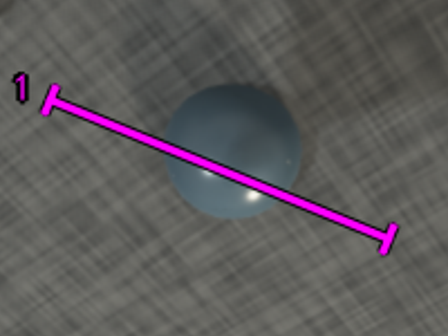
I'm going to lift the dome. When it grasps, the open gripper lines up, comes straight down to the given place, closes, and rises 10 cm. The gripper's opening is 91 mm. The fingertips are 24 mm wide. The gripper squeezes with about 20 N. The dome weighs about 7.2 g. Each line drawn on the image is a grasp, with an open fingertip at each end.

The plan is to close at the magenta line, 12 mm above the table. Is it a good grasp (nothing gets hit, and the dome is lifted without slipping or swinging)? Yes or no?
No
